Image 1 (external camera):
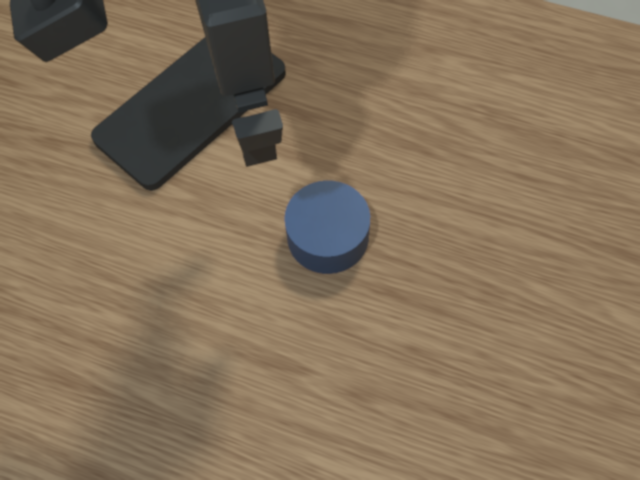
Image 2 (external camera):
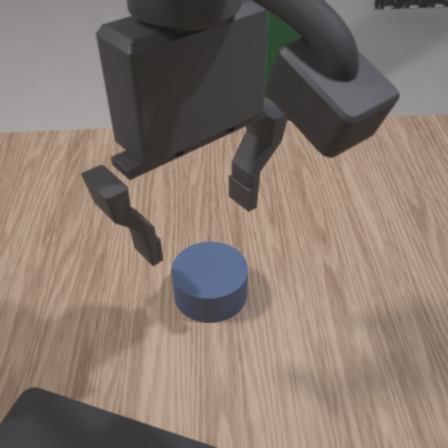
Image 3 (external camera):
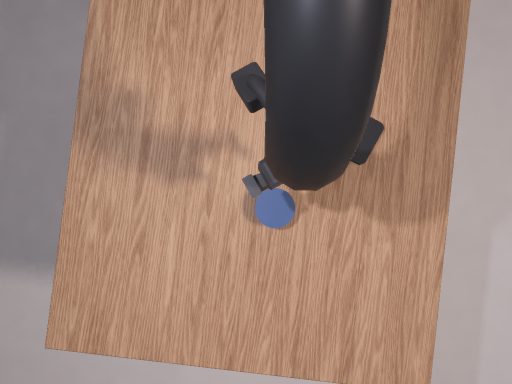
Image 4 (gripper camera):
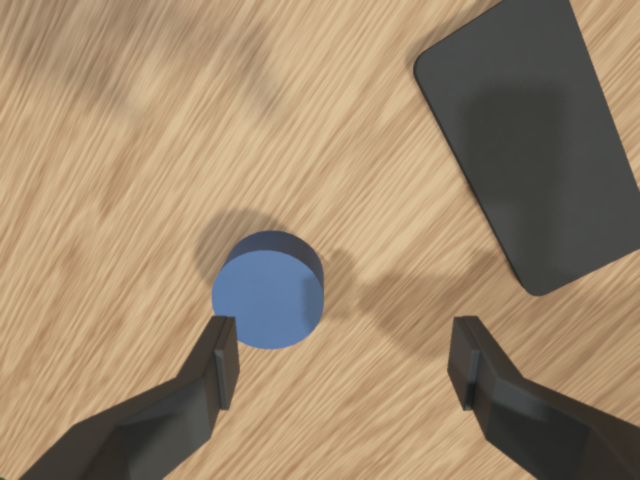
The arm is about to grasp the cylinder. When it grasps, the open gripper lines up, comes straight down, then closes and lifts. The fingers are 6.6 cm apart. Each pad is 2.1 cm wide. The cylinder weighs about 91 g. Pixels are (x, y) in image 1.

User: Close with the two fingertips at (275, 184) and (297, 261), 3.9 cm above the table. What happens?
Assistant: The fingers miss it, and close on air.

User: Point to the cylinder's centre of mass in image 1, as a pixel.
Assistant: (327, 227)
